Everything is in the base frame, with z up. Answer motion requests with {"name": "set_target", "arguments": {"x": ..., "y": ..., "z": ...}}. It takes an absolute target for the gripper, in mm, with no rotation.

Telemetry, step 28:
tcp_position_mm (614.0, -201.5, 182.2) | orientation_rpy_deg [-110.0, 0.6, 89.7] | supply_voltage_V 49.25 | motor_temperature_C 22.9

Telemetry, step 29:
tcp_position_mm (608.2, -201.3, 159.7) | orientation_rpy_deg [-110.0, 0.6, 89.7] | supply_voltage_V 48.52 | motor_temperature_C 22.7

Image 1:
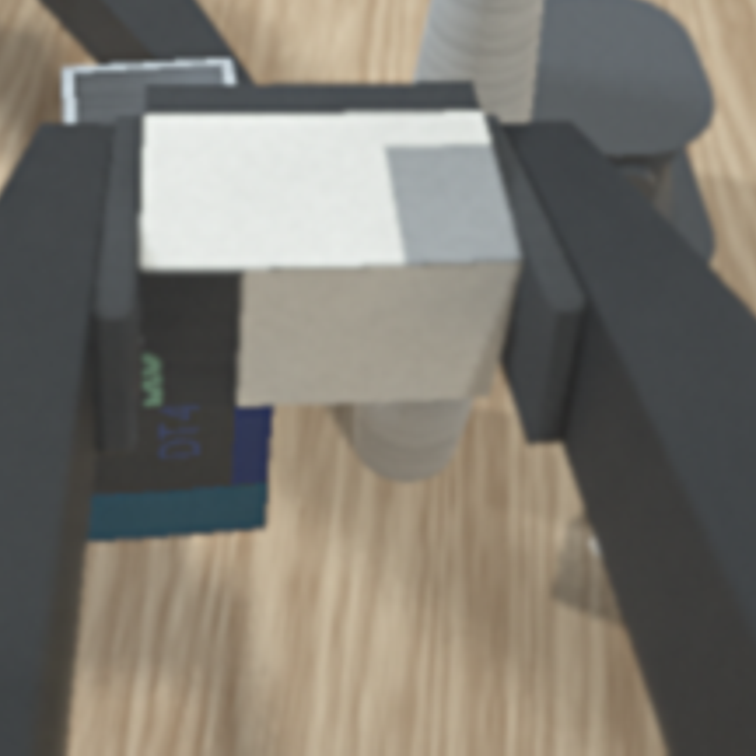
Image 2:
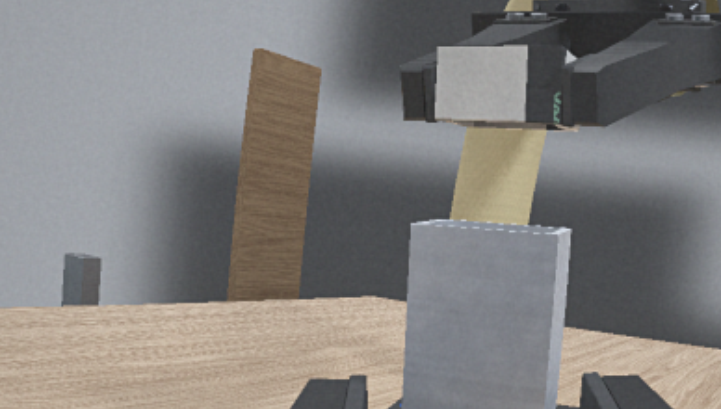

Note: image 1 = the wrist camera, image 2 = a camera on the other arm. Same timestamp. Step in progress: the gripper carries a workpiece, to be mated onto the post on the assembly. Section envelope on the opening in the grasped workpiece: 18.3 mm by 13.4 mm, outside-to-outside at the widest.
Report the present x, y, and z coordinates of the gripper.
(608.2, -201.3, 159.7)
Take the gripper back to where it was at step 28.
{"name": "set_target", "arguments": {"x": 614.0, "y": -201.5, "z": 182.2}}
